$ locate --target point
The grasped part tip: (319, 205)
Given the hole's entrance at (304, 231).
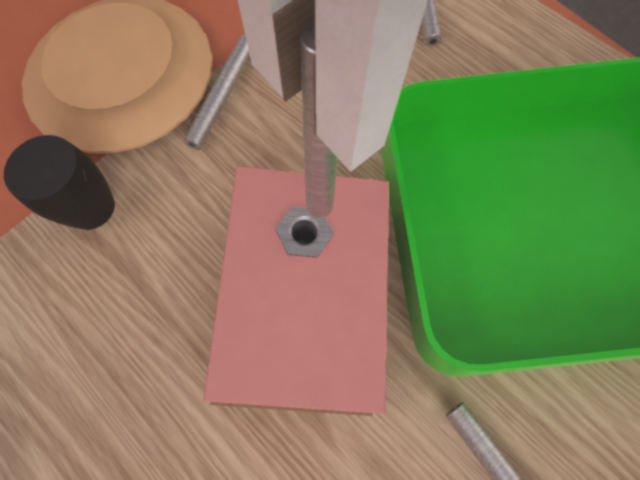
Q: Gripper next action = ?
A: Tilt the grasped part's back end 5° right and 4° closer to the camera, pivoting on its tip. Shift the grasped part 3.5 mm left and 1.8 mm closer to the camera. Then guide it straight in.
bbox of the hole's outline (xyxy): [291, 218, 317, 243]
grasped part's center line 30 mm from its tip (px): (321, 154)
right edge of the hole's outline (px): (317, 233)
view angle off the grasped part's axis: 28°
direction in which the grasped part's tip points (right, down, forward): [-0.01, 0.41, 0.91]
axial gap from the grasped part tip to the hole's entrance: 22.4 mm
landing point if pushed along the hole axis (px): (314, 228)
